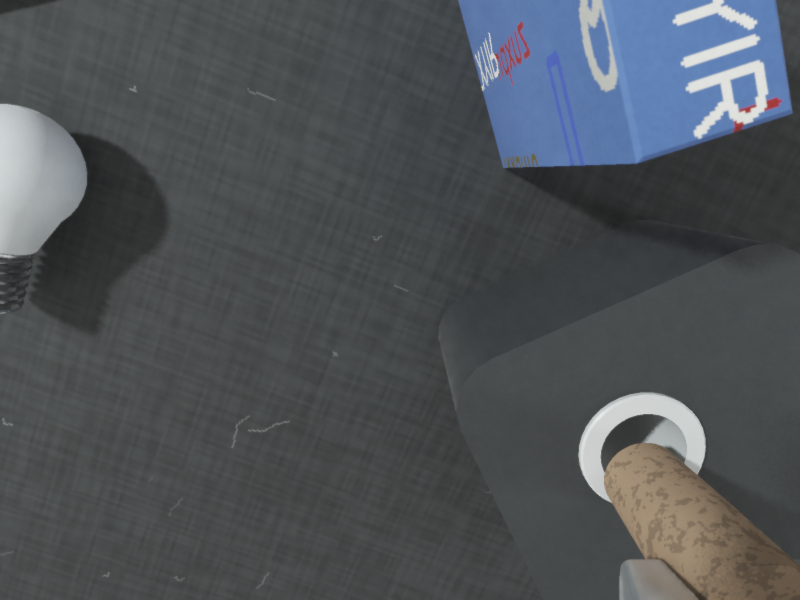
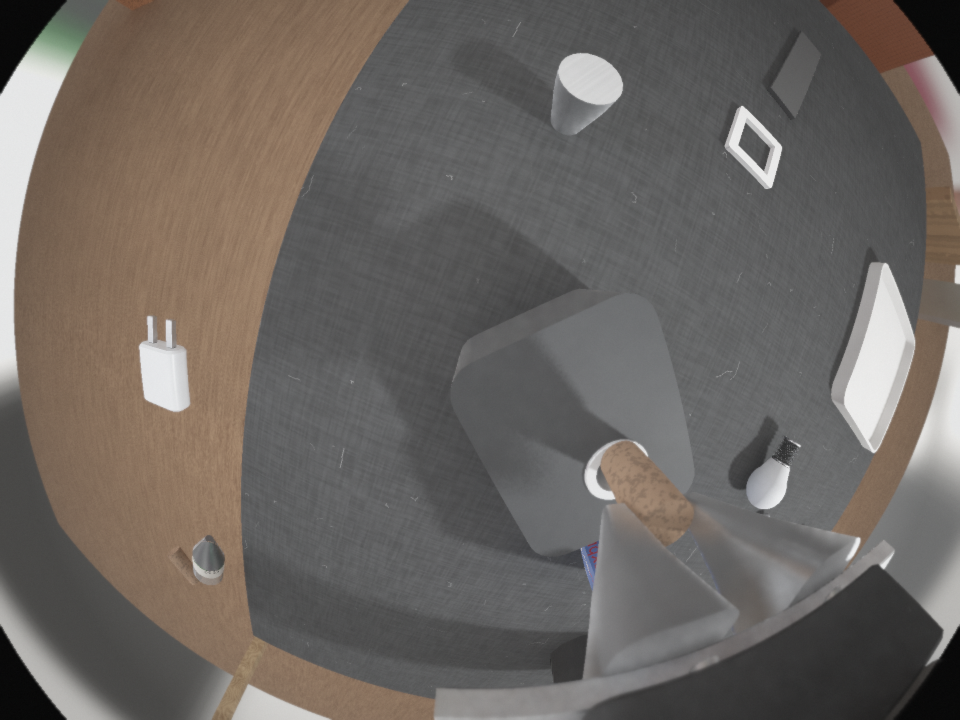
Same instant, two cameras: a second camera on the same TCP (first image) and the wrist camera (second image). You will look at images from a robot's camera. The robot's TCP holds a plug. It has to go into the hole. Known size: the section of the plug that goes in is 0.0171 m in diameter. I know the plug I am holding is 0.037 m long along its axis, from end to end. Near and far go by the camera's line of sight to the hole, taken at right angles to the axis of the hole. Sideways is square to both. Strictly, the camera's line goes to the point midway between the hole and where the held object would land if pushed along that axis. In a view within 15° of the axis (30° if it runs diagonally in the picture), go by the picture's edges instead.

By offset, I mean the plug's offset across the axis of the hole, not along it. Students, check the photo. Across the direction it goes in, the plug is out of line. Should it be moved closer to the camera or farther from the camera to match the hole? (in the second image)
Farther

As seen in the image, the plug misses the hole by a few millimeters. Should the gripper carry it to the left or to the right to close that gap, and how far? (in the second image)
To the left, 3.3 mm

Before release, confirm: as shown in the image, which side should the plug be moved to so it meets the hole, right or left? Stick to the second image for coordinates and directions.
Left
